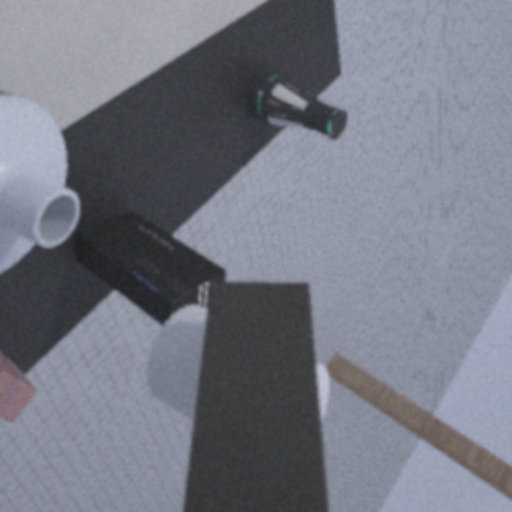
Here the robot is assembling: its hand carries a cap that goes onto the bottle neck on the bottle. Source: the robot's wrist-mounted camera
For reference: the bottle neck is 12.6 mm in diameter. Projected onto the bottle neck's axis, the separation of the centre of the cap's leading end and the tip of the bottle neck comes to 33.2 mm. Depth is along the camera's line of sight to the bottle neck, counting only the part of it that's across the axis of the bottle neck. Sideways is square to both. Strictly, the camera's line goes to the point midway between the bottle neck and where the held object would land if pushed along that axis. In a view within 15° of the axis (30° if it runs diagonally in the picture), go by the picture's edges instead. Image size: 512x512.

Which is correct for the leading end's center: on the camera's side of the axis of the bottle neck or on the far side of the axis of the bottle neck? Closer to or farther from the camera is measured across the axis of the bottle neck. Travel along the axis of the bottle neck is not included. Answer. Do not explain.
Far side

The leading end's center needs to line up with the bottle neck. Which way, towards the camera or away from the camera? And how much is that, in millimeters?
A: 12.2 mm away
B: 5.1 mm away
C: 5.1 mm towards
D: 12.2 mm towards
D

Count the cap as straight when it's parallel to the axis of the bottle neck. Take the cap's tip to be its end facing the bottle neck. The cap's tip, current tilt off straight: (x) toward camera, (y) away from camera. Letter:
y

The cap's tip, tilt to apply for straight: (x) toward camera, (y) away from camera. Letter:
x
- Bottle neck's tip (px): (58, 218)
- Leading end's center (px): (178, 350)
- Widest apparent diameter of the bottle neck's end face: 63 px
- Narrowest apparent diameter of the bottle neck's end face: 39 px
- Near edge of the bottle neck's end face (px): (40, 209)
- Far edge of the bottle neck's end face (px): (74, 227)
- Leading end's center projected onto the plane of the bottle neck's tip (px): (60, 291)
